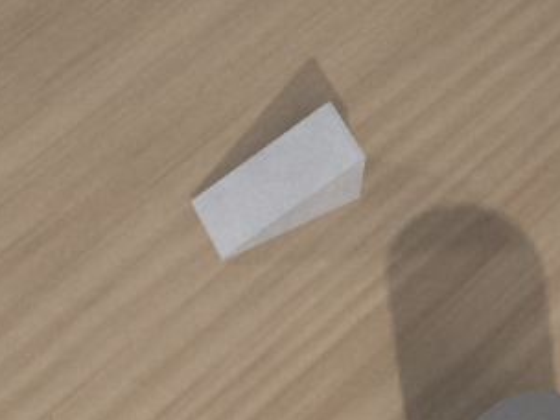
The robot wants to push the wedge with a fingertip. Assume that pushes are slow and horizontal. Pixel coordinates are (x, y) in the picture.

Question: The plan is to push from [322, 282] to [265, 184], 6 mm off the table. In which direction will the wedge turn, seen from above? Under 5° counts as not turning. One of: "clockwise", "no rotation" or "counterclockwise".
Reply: clockwise
